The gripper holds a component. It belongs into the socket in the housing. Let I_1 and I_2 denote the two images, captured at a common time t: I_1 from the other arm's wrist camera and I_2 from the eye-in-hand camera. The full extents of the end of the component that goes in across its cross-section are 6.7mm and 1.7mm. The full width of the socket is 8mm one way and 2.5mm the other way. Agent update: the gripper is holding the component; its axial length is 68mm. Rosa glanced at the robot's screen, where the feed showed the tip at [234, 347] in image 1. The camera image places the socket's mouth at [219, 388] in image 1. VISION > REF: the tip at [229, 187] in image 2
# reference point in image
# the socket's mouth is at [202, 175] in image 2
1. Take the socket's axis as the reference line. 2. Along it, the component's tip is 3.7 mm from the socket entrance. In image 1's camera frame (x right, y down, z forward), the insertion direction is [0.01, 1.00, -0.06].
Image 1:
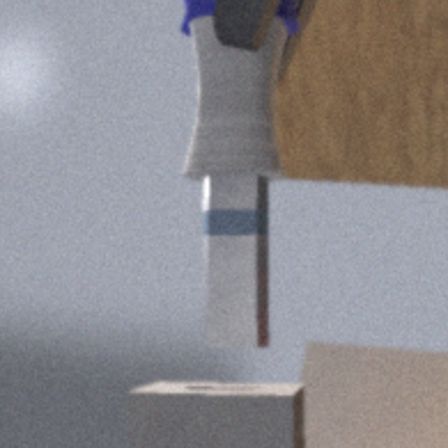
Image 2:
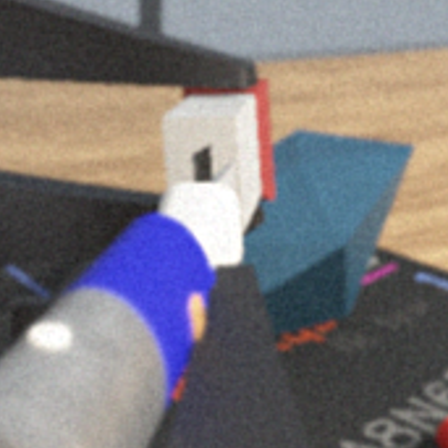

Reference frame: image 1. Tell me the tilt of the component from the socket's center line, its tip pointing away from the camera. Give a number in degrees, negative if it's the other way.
1.1

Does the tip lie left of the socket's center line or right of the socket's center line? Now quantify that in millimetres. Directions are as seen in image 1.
Right, 1.4 mm

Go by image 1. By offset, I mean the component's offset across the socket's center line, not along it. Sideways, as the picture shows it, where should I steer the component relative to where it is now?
Further left

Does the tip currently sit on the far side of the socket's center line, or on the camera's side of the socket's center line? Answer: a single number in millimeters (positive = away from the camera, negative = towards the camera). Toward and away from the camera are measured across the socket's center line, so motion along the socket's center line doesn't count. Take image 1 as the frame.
3.6
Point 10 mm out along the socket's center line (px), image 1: [219, 281]
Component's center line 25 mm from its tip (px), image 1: [236, 96]
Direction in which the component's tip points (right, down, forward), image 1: [0.01, 1.00, -0.04]
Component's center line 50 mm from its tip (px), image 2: [100, 374]
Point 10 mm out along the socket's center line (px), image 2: [186, 196]
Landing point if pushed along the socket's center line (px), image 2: [233, 179]
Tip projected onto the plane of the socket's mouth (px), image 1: [234, 384]
